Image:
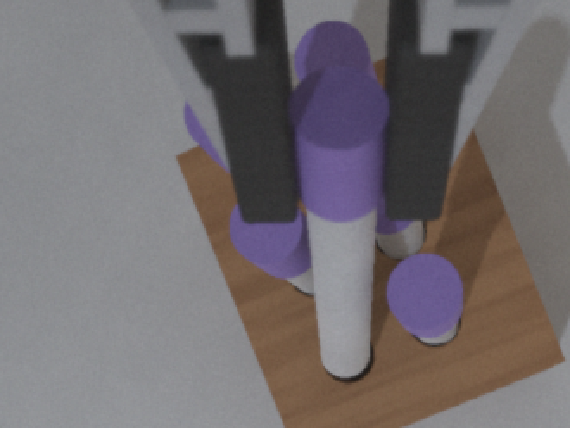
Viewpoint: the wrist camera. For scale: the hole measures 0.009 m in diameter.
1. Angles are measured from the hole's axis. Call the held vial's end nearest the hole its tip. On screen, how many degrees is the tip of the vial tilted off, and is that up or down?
20°, down
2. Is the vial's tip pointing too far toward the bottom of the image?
Yes
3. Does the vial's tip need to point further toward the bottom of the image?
No
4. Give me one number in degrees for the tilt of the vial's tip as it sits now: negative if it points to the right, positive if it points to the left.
+7°
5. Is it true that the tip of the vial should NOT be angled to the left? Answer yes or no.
yes
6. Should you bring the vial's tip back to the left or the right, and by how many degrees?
The right, 7°
